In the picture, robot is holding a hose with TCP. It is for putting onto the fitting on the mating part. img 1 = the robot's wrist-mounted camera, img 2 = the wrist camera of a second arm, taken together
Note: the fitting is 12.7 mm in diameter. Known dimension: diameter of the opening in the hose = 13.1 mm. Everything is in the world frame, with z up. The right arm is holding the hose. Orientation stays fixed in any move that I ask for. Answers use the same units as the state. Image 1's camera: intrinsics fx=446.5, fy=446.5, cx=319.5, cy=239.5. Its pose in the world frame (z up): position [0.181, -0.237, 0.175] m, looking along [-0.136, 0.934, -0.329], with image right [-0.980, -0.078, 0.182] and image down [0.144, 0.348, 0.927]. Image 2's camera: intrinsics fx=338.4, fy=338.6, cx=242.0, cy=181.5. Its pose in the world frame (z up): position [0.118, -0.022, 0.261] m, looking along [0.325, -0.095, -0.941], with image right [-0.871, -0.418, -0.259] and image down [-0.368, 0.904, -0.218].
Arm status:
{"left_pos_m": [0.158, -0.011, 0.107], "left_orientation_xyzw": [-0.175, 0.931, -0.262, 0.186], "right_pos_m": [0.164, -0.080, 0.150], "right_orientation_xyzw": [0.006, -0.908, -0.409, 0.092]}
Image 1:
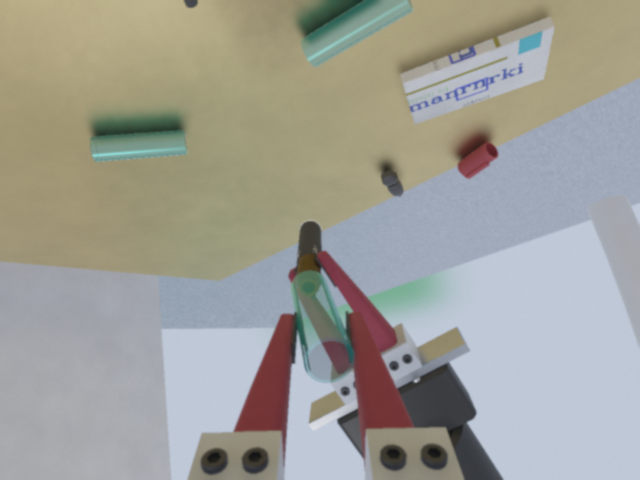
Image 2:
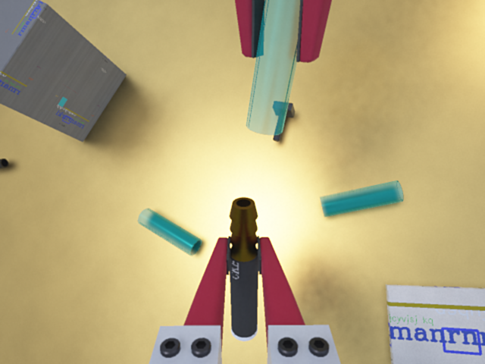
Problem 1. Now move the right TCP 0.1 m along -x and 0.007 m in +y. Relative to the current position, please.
[-0.100, 0.007, 0.000]

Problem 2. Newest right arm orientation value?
[0.006, -0.908, -0.409, 0.092]

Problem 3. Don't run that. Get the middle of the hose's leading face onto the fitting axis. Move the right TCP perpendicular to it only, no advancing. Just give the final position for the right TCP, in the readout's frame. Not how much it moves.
[0.166, -0.070, 0.161]
